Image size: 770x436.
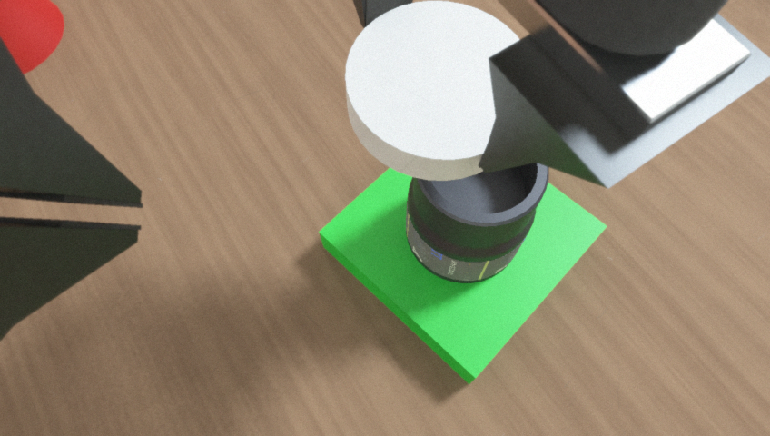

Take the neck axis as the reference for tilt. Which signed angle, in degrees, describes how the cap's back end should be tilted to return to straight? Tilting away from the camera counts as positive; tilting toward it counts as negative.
+3°

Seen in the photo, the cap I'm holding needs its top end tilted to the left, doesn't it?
Yes

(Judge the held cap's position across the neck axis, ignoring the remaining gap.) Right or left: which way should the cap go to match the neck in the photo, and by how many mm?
Right, 18.8 mm

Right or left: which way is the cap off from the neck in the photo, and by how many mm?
Left, 18.8 mm

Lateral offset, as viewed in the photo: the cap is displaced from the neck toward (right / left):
Left
